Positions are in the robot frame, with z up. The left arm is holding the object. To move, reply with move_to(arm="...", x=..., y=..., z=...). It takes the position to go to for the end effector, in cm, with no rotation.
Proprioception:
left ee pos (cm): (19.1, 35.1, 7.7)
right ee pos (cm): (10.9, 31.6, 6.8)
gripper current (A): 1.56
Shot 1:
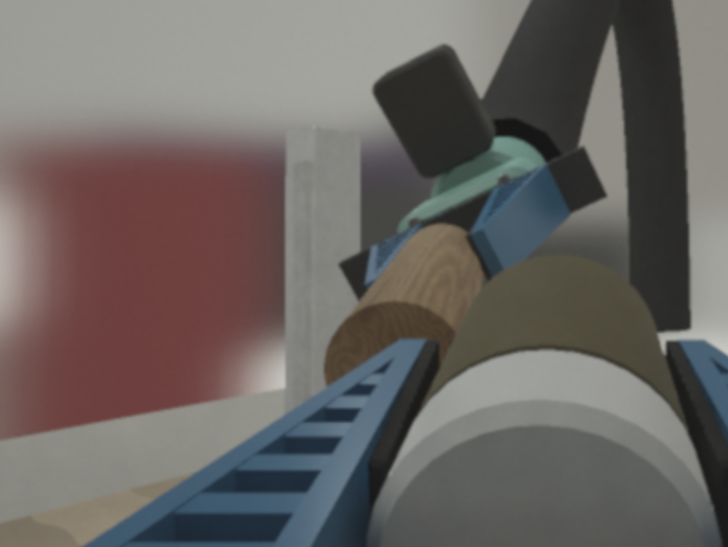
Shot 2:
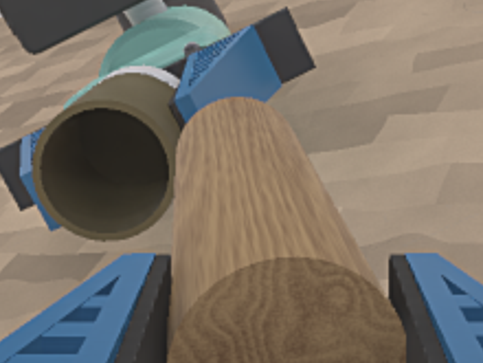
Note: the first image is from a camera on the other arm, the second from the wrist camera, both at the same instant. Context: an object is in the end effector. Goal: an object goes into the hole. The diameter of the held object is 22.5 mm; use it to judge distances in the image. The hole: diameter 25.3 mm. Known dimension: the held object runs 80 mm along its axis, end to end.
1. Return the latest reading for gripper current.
1.56 A
